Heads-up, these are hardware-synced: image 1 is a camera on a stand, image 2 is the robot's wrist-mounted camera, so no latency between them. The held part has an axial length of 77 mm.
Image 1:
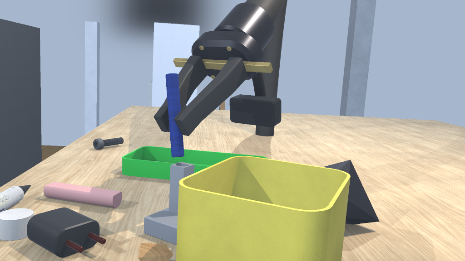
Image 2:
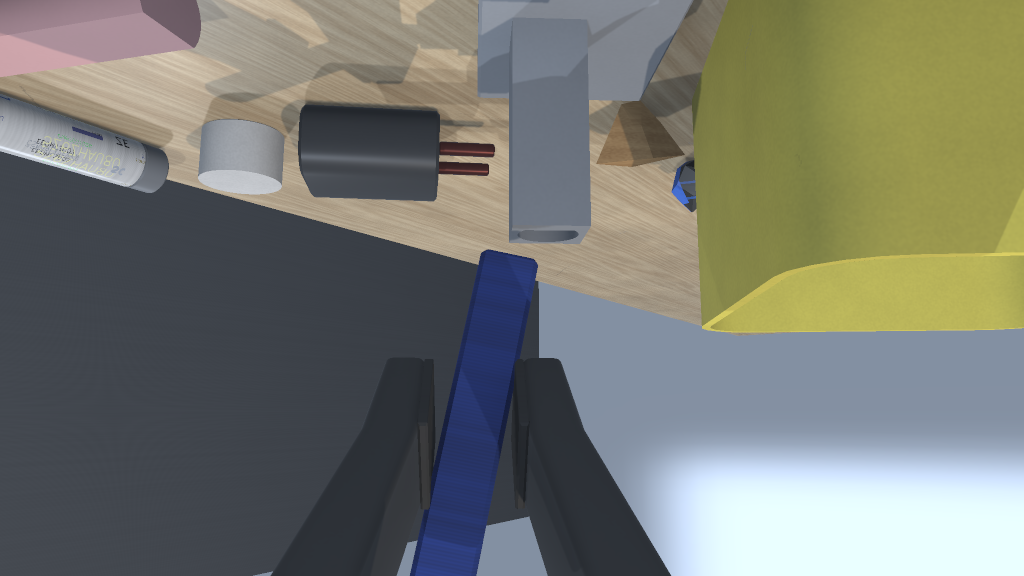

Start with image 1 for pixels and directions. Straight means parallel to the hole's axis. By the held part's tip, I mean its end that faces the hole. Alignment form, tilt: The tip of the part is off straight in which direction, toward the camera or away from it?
The tip is off straight by 10° toward the camera.
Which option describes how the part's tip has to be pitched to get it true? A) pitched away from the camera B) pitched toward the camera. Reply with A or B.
A
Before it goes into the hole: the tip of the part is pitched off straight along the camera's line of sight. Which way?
Toward the lens
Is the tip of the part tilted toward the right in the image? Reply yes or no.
yes
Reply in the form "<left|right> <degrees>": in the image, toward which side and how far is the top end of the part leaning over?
left 7
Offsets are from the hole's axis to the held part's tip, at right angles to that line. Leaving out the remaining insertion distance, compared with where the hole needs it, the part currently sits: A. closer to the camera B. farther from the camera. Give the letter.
B
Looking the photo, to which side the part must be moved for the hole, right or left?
Right
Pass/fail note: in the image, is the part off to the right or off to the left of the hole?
Off to the left
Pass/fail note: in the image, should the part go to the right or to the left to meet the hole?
To the right
